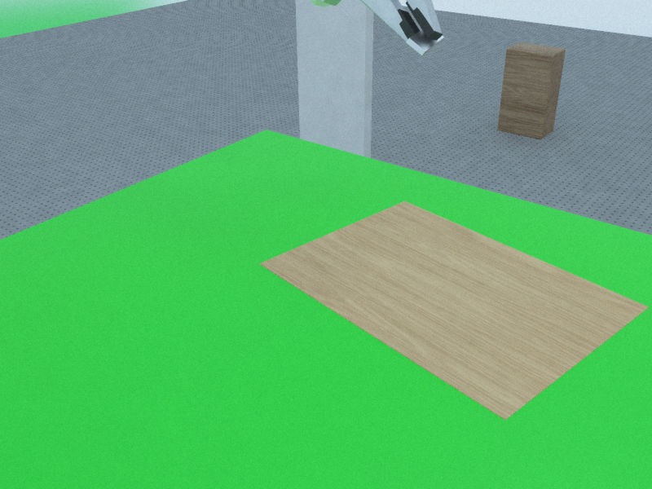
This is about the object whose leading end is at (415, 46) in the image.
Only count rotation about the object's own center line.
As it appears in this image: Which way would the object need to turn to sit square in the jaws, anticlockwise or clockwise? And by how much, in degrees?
clockwise, 12°
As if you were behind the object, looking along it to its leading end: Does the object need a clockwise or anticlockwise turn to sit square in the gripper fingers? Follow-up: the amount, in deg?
anticlockwise, 12°
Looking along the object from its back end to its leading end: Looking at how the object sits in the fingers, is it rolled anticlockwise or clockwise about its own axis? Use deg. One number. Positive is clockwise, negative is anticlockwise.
+12
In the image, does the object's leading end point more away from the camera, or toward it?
toward
